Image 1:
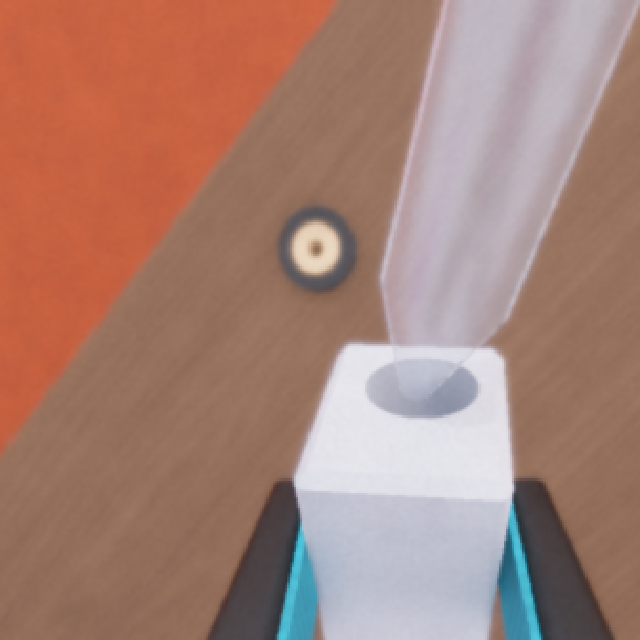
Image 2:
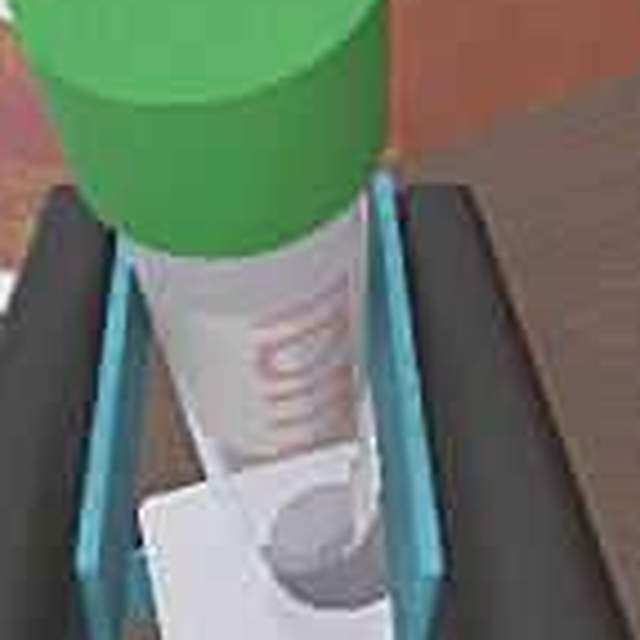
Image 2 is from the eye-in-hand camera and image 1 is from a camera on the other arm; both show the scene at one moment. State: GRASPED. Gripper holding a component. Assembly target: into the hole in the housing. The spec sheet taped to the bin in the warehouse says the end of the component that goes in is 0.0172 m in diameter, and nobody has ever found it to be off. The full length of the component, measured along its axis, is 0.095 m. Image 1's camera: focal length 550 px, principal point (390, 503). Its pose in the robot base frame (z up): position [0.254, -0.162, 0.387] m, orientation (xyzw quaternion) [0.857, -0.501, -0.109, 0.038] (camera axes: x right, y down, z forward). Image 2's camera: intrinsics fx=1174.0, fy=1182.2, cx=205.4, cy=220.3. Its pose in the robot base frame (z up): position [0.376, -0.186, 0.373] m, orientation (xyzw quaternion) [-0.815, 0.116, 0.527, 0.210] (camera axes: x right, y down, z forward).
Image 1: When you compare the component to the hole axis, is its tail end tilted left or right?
right
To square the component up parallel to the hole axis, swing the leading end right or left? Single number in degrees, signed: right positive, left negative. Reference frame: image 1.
+15
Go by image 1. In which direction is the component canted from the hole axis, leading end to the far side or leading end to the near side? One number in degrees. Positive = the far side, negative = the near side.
+3
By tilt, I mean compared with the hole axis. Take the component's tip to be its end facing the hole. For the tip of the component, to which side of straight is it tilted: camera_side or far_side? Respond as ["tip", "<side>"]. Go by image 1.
["tip", "far_side"]
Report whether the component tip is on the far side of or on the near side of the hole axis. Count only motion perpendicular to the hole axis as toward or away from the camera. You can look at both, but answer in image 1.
near side
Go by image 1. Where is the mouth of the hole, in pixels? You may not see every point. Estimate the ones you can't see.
(422, 386)
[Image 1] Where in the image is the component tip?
(414, 391)
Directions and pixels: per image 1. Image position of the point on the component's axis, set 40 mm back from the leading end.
(521, 59)
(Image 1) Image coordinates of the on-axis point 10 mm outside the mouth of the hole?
(423, 325)
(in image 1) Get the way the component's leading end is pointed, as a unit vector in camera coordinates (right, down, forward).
[-0.23, 0.67, 0.71]
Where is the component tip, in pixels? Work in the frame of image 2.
(306, 539)
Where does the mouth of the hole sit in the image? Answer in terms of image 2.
(339, 543)
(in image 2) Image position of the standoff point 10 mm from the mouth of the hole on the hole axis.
(331, 494)
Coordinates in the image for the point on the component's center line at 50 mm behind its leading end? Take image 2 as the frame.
(269, 345)
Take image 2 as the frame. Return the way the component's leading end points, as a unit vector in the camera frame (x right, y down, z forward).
[0.13, 0.55, 0.82]
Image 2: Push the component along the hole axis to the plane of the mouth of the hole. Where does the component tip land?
(307, 545)
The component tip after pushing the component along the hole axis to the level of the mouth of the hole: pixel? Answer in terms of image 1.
(413, 399)
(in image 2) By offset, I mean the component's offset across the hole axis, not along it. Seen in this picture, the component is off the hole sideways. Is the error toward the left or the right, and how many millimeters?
Toward the left, 3.9 mm
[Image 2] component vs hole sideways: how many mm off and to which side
3.9 mm, left
